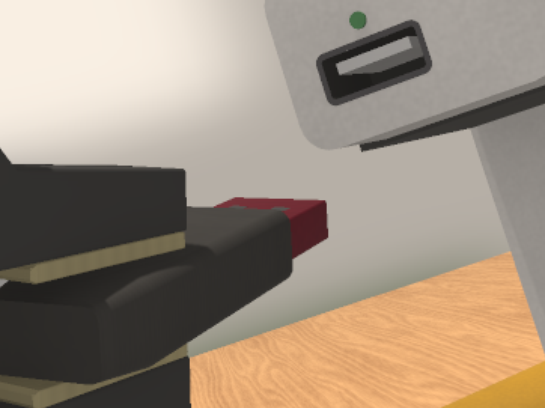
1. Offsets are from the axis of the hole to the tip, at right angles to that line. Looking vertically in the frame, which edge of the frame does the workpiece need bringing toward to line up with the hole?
The top edge
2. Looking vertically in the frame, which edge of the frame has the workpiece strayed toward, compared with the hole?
The bottom edge
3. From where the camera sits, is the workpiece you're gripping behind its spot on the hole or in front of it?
Behind
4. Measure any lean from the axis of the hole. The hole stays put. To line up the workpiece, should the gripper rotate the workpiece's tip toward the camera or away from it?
Rotate the tip 3° toward the camera.
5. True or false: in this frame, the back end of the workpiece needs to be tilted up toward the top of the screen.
True
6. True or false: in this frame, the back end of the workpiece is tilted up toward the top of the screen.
False
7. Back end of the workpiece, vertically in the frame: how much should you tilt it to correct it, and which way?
5°, up
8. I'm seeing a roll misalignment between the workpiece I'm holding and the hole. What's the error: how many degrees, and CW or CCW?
18° CW
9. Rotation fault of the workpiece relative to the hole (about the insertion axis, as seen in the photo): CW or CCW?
CW
